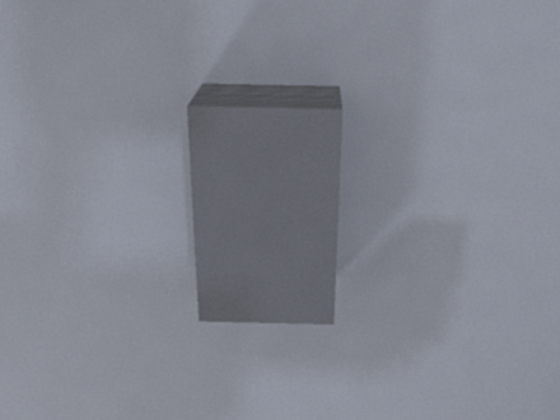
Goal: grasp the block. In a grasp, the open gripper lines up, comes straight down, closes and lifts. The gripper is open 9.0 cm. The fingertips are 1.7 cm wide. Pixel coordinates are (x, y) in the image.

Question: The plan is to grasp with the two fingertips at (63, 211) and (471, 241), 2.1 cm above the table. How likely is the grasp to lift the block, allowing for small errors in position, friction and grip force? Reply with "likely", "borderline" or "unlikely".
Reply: borderline
